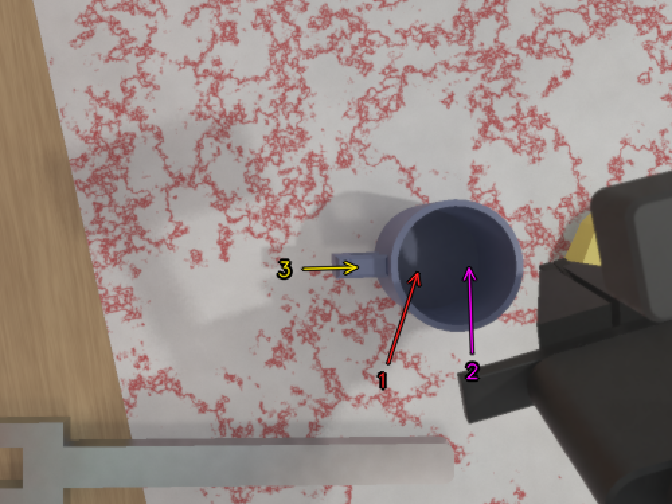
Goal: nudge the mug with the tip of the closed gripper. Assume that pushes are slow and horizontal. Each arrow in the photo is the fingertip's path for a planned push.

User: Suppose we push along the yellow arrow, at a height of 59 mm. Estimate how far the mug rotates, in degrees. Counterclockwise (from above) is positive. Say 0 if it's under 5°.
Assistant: 0
